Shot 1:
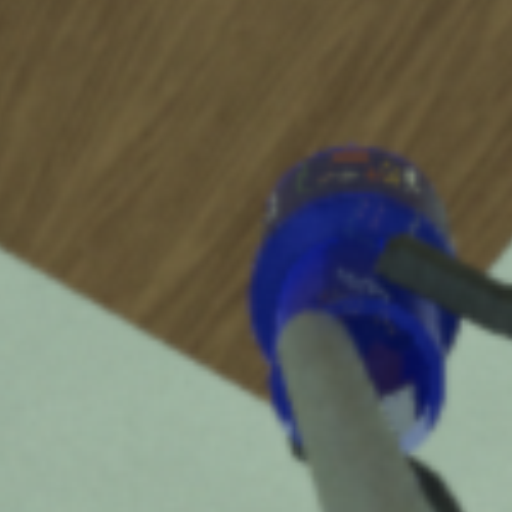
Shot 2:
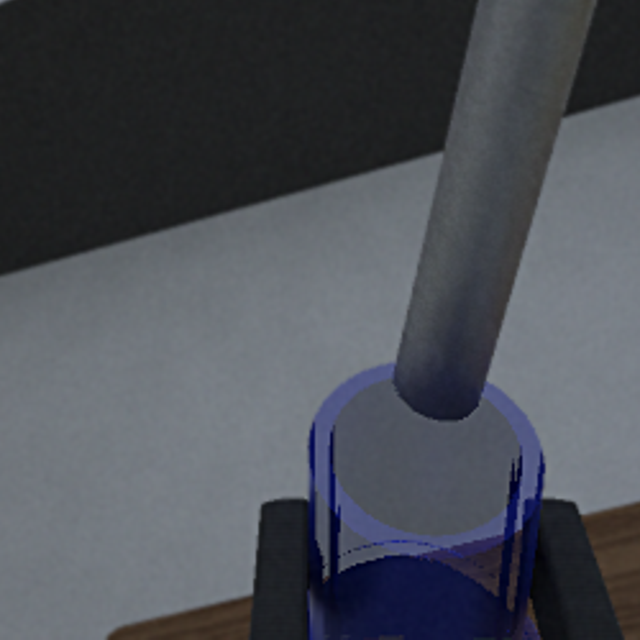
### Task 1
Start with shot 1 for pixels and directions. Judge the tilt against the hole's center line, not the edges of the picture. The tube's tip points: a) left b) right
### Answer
a
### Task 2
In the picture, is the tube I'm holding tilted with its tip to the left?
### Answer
Yes
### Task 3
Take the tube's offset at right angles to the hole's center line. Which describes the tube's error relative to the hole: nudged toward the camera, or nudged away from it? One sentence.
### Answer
It's nudged toward the camera.
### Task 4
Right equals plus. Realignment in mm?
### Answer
5.8 mm
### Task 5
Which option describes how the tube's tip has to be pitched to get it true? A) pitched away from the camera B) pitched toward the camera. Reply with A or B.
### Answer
B
